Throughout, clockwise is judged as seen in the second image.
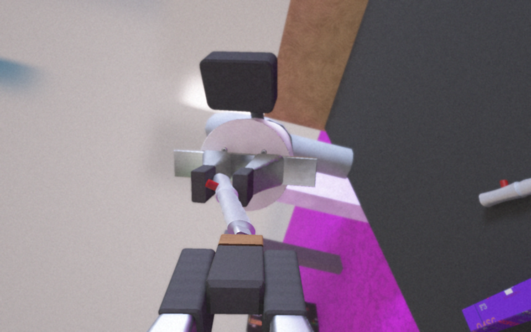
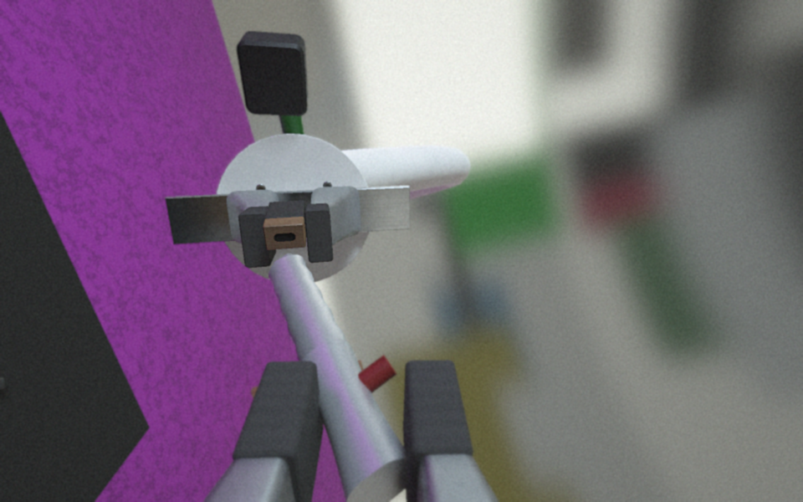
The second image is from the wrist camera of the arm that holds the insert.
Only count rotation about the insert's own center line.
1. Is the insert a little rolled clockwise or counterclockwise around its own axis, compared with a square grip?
Counterclockwise
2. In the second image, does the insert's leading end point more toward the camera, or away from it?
Away
